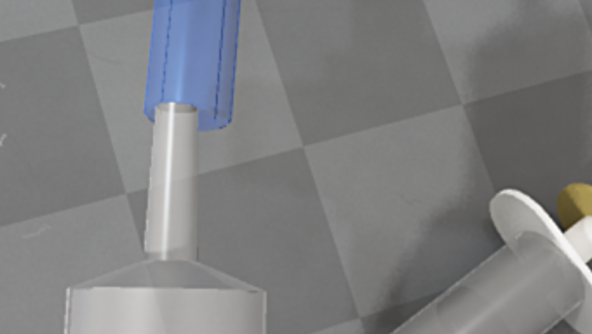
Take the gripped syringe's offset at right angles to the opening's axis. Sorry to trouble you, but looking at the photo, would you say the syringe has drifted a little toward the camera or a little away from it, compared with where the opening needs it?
toward

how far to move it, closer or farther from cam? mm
farther, 12.1 mm

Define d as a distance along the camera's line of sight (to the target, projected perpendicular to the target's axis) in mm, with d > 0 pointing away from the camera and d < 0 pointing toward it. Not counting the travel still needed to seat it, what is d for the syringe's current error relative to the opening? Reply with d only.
-12.1

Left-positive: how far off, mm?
1.3 mm

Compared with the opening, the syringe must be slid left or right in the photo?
Right

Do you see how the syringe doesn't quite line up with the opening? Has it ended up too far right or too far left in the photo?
It's ended up too far left.

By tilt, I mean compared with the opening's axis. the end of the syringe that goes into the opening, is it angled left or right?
left

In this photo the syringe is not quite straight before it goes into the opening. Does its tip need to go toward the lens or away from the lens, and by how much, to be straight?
Away from the lens, 4°

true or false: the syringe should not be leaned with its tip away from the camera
false

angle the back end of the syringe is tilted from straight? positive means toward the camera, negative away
-4°
